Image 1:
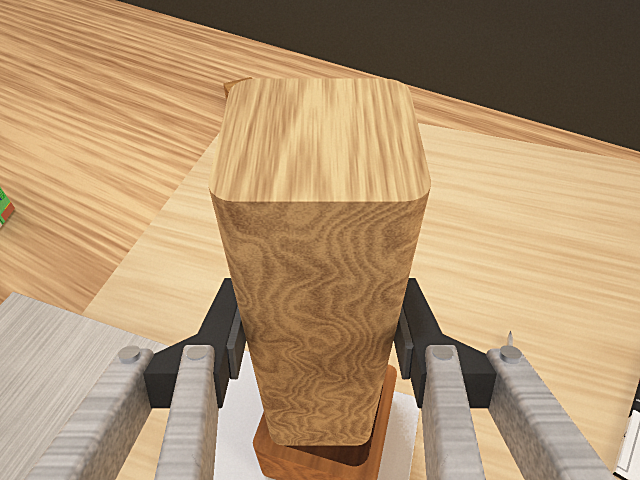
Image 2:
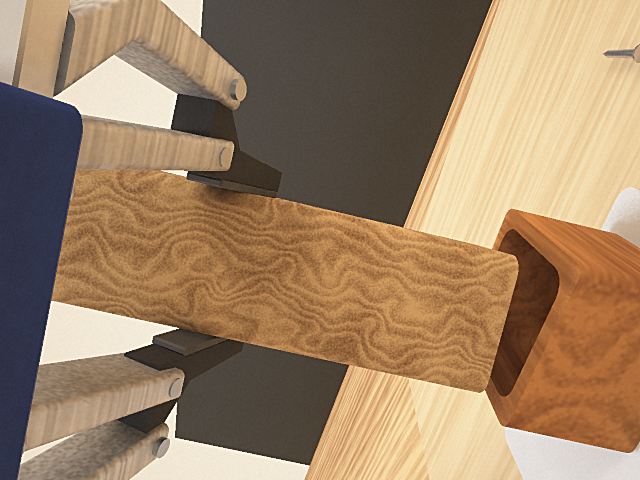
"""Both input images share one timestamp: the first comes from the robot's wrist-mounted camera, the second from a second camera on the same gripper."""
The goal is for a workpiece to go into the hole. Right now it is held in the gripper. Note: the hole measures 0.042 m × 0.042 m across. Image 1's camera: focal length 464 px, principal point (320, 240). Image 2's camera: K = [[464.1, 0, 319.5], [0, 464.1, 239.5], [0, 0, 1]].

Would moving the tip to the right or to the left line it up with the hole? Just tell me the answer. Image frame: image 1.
right
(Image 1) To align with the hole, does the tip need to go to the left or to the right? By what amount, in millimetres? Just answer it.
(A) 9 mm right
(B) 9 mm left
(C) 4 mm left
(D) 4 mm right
D
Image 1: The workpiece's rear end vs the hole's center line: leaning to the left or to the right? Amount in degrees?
0 deg
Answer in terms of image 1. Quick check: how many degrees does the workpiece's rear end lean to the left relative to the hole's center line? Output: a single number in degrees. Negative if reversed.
0
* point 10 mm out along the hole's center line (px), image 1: (328, 396)
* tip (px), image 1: (320, 394)
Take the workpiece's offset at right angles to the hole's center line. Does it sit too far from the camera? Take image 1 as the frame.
Yes.
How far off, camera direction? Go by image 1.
1 mm too far from the camera.
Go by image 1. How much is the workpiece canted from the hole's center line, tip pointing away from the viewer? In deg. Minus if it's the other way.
0
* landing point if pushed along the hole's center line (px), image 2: (502, 317)
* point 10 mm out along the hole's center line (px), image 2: (476, 300)
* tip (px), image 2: (475, 311)
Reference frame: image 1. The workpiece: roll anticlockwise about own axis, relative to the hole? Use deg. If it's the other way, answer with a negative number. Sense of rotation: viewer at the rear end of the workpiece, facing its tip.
16
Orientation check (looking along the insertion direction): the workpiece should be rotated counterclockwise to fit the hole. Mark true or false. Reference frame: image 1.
False
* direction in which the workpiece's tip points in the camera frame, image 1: [0.00, 0.65, 0.76]
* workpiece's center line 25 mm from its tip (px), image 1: (320, 368)
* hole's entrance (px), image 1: (328, 405)
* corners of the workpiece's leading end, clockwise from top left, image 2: (469, 242), (522, 257), (483, 399), (440, 350)
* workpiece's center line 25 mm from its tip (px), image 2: (398, 294)
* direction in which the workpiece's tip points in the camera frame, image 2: [0.97, 0.22, 0.06]
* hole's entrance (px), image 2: (506, 307)
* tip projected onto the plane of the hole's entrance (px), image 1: (320, 403)
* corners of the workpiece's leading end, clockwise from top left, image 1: (275, 350), (365, 350), (371, 445), (268, 445)
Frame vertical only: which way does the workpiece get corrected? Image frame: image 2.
Toward the top
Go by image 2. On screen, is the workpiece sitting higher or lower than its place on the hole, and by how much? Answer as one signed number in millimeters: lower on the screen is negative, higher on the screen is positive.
-3 mm
